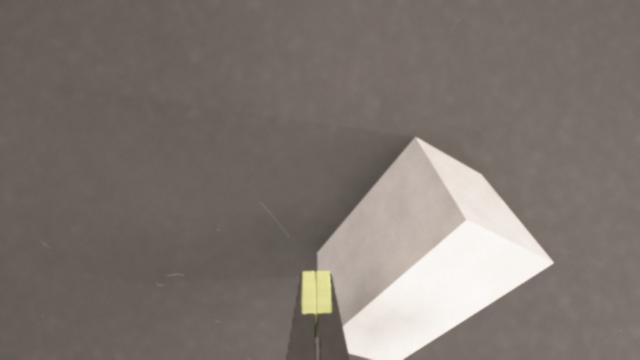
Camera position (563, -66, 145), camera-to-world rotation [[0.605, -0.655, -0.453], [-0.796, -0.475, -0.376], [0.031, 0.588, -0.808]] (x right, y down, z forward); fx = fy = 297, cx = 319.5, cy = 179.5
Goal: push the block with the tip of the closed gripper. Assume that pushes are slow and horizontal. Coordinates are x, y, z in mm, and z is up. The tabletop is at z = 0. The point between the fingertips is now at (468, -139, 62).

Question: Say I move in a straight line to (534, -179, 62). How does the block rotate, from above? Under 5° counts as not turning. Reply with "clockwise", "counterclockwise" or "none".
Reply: clockwise
